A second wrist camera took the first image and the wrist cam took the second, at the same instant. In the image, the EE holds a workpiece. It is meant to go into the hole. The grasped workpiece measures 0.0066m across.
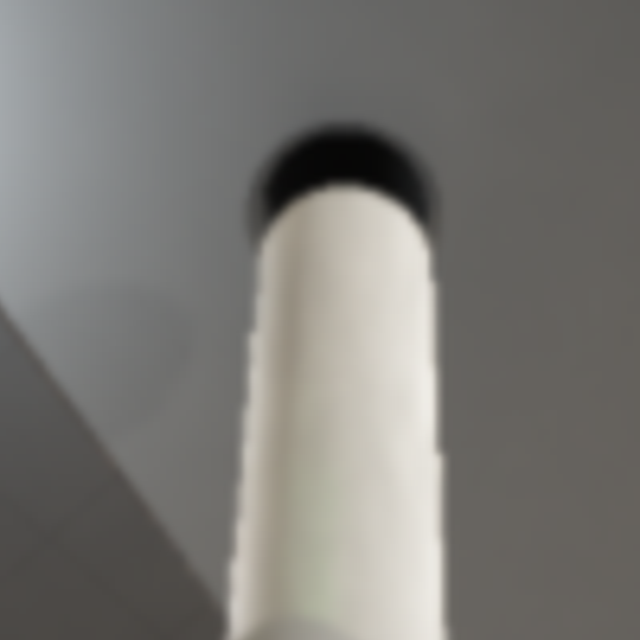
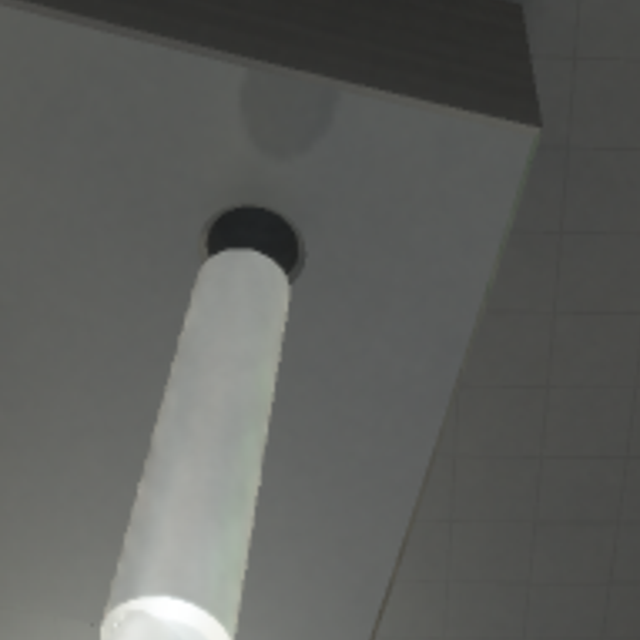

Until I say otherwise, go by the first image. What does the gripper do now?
It's lined up and straight, so slide it straight in.
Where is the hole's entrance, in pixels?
(344, 216)
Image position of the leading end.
(345, 263)
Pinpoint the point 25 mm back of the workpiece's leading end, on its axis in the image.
(337, 577)
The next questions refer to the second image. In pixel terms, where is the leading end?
(243, 285)
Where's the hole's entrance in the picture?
(251, 251)
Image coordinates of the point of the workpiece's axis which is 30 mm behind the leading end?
(181, 571)
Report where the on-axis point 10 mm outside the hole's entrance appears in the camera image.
(235, 323)
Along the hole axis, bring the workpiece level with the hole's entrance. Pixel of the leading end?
(251, 251)
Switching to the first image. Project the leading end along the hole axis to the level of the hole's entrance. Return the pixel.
(345, 215)
